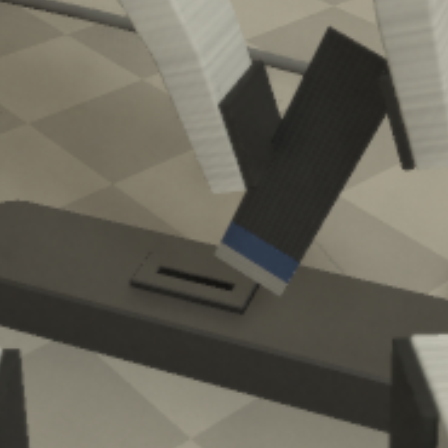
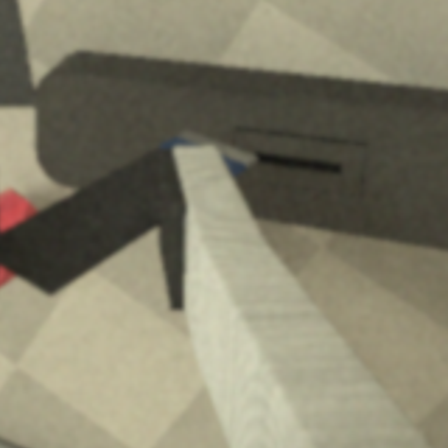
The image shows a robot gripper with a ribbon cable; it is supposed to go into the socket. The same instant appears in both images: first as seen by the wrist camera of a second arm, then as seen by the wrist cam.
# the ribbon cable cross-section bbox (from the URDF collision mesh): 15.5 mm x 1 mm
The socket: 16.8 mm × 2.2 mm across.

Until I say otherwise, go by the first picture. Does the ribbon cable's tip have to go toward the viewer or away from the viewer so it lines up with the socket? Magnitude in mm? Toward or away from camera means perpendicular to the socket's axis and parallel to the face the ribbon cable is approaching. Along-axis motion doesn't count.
10.6 mm away

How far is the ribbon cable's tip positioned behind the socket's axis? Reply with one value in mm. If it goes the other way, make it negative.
-10.6

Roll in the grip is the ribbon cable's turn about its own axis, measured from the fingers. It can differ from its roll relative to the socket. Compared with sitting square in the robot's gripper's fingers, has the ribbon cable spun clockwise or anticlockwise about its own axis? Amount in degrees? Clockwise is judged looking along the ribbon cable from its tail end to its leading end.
7° clockwise

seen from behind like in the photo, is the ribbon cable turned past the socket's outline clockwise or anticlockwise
clockwise

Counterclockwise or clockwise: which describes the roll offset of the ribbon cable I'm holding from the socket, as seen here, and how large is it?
Clockwise, 4°.

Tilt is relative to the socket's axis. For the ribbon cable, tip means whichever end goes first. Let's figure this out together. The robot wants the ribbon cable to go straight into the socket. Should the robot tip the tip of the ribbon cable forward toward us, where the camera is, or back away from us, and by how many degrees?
Forward toward us, 10 degrees.

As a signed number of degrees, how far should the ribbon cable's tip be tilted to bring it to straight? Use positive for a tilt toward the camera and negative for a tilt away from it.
+10°

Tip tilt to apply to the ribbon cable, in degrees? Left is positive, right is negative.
-19°

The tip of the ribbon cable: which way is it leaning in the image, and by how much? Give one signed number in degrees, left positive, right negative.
19°
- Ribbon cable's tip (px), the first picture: (247, 274)
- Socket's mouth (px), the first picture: (195, 278)
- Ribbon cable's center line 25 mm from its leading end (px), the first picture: (294, 187)
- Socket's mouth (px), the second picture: (296, 163)
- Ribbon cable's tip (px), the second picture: (221, 145)
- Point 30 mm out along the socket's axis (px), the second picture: (281, 241)
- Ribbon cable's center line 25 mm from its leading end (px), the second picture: (145, 190)
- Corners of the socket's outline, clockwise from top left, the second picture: (254, 152), (341, 164), (340, 174), (254, 162)
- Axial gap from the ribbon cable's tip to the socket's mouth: 9.4 mm
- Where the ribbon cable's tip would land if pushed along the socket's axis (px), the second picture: (229, 126)
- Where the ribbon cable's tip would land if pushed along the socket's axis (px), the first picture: (246, 310)

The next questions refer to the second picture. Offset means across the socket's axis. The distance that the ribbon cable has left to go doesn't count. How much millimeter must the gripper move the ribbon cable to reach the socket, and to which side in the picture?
14.7 mm to the right

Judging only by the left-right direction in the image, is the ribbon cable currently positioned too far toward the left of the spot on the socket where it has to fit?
Yes
